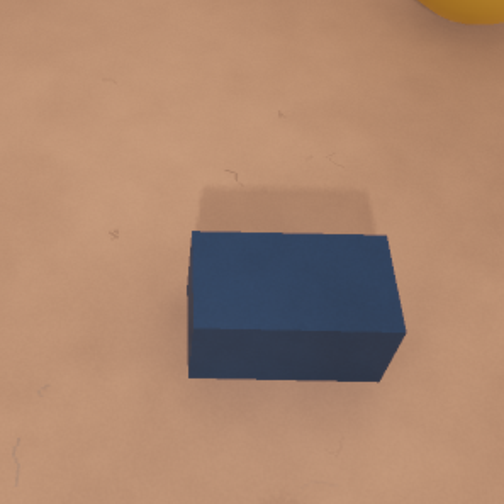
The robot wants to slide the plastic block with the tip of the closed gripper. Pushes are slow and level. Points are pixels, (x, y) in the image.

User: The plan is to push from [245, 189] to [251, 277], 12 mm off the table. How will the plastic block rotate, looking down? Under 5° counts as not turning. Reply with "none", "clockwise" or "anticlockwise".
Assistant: anticlockwise
